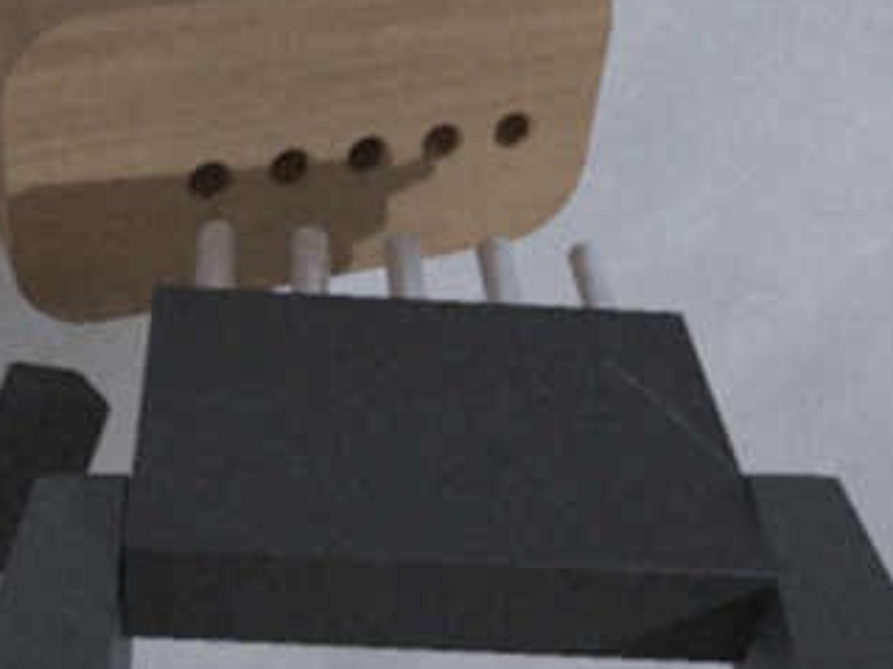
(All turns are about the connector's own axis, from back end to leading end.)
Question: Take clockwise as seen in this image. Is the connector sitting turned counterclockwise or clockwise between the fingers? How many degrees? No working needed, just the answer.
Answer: 4° clockwise
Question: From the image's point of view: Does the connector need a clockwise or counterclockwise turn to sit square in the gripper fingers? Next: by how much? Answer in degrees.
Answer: 4° counterclockwise
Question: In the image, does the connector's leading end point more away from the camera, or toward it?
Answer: away
